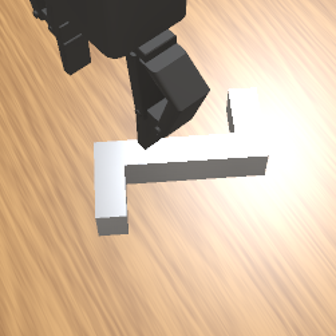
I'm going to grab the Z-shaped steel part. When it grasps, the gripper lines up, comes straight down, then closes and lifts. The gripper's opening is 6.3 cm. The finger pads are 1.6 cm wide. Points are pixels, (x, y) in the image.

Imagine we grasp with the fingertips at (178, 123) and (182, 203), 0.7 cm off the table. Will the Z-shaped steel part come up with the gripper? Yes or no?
Yes
